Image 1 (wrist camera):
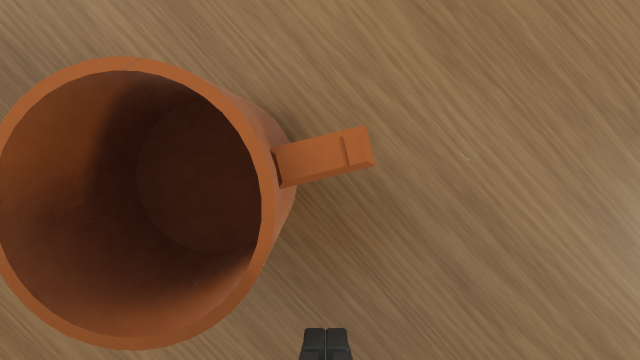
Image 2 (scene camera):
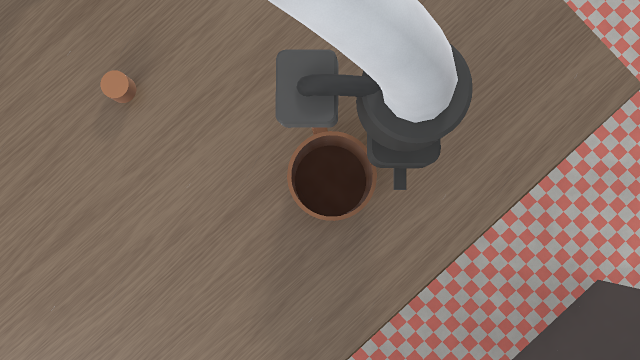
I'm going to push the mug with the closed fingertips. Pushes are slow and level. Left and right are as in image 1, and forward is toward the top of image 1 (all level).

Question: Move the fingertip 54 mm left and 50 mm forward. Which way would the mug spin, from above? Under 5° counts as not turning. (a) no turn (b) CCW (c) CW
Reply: c

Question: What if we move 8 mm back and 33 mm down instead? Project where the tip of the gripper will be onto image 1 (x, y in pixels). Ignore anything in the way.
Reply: (325, 341)

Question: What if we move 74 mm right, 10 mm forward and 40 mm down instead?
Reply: (508, 290)

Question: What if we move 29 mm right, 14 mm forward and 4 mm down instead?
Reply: (414, 311)
